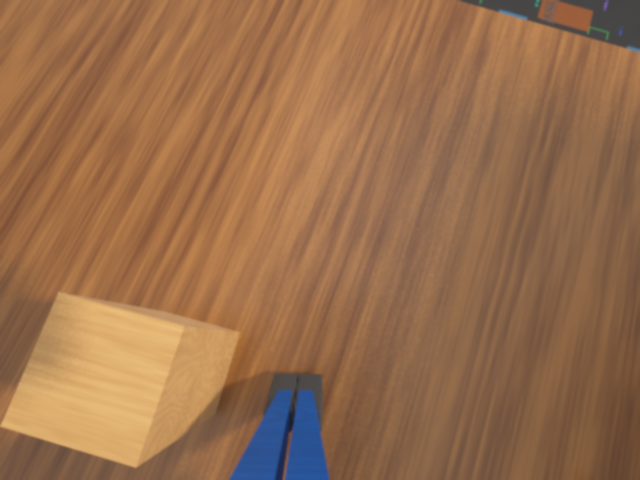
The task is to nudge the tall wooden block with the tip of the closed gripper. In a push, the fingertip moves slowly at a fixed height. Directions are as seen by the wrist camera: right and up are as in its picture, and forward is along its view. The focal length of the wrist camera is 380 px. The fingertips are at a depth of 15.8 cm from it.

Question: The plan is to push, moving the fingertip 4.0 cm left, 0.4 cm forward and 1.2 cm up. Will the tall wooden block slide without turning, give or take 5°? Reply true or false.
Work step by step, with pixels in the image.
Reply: The push goes from [298, 382] to [205, 351].
In the image, it goes mostly left.
The center of mass is at [153, 366]. Projected to the push's height, it's at [184, 361].
The push's line passes above the center of mass.
Pushing left, above the center of mass, turns it counterclockwise.
Answer: false

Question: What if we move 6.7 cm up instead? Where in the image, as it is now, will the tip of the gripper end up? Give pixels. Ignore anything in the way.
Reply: [298, 221]
